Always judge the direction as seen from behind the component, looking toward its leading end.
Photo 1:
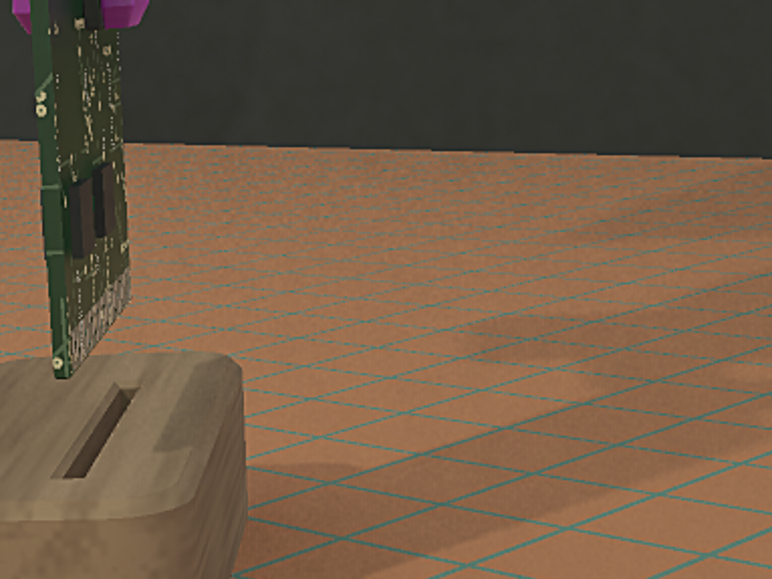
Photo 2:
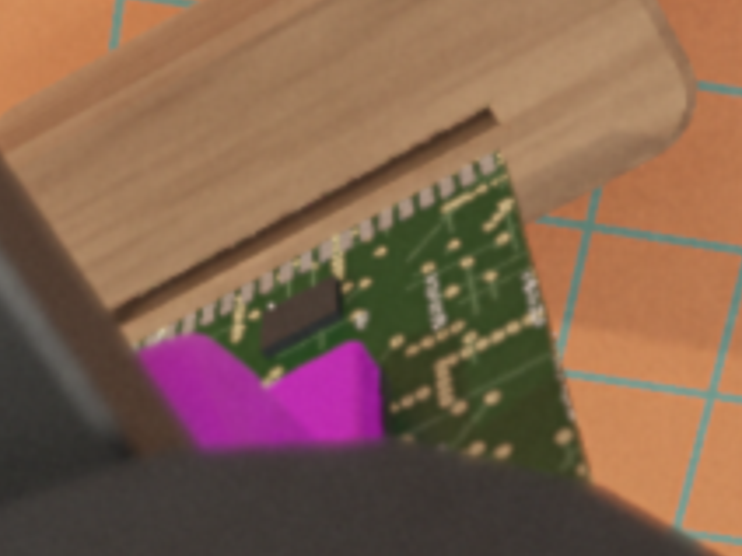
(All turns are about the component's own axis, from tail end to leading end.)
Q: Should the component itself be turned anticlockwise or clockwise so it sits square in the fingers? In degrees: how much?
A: 0 deg
